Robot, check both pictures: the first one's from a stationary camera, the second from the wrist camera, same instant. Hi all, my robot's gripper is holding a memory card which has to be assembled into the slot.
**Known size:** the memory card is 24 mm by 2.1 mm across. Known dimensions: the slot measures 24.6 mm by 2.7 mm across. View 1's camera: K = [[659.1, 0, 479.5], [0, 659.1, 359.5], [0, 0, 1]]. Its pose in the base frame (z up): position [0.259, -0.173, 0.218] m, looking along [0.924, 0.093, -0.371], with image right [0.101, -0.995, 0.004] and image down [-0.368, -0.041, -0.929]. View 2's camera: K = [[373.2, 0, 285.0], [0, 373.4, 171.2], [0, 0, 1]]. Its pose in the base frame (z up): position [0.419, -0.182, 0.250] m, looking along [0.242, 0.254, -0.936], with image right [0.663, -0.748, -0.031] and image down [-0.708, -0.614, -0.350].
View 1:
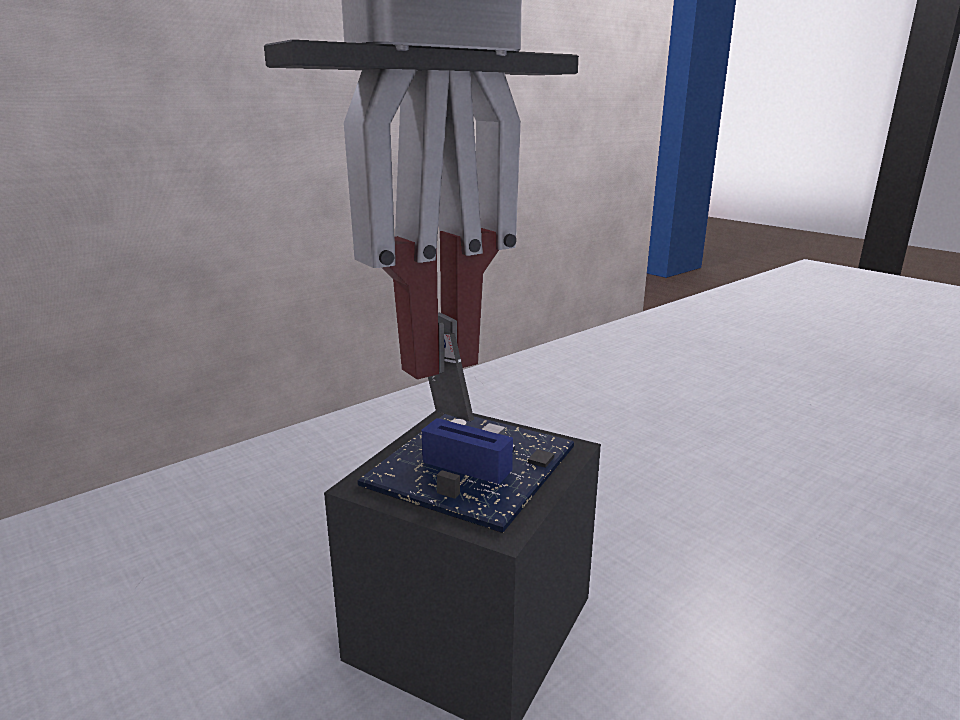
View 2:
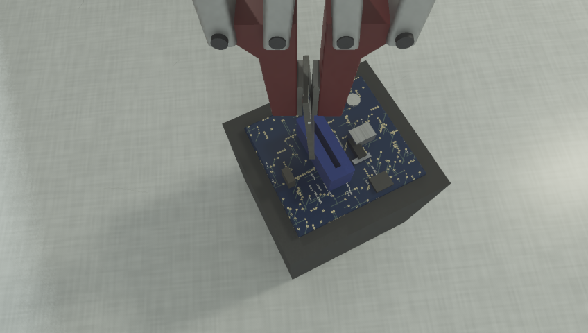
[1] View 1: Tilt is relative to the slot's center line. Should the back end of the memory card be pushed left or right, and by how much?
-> Right, 12°
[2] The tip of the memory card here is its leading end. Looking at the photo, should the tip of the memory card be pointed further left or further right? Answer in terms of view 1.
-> It should be pointed further left.
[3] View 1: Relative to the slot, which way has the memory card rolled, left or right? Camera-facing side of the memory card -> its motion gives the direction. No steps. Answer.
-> left
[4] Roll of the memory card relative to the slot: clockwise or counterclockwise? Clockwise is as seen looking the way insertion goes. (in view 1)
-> clockwise
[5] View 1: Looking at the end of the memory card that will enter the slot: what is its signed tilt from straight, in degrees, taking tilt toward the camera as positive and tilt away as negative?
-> 8°
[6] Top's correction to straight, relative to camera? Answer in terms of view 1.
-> 8° toward the camera.
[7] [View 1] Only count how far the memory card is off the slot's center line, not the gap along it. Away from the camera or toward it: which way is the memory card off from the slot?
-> toward
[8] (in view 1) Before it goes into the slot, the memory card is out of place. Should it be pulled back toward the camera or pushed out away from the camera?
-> Pushed out
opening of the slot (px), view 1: (466, 434)
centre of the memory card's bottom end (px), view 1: (454, 415)
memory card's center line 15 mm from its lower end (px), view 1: (445, 376)
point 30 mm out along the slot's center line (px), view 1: (466, 360)
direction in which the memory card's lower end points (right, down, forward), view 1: [0.20, 0.95, 0.24]
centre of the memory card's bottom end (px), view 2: (311, 135)
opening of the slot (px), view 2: (324, 143)
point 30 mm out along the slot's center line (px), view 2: (330, 109)
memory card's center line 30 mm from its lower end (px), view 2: (306, 82)
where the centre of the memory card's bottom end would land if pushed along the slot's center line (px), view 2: (311, 145)
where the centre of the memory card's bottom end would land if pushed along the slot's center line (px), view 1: (454, 439)
